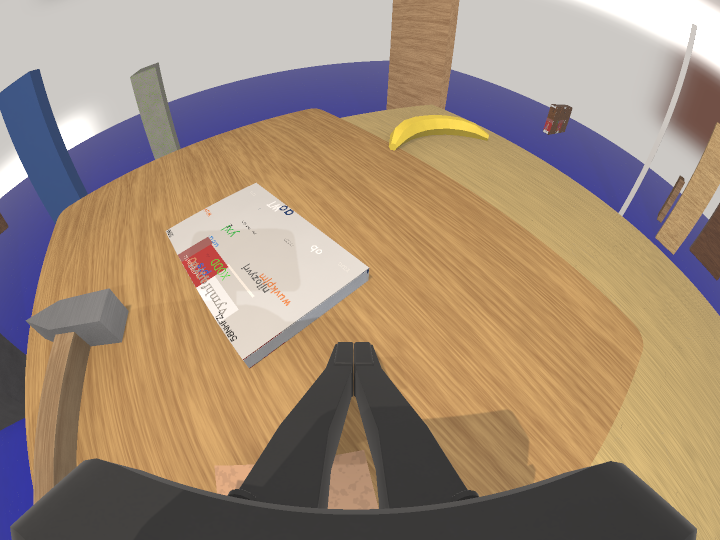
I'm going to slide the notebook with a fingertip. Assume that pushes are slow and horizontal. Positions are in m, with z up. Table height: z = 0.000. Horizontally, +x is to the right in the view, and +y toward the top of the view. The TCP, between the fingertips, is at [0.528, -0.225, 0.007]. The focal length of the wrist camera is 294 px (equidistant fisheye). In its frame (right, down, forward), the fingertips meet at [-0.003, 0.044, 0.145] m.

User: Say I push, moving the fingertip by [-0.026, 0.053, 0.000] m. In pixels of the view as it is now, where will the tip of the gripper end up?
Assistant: [313, 277]

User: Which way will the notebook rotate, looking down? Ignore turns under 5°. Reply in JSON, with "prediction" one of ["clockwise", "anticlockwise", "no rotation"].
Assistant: {"prediction": "anticlockwise"}

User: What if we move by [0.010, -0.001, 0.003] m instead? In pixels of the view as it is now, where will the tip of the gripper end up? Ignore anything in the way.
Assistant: [374, 356]

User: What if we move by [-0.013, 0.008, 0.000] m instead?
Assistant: [330, 343]
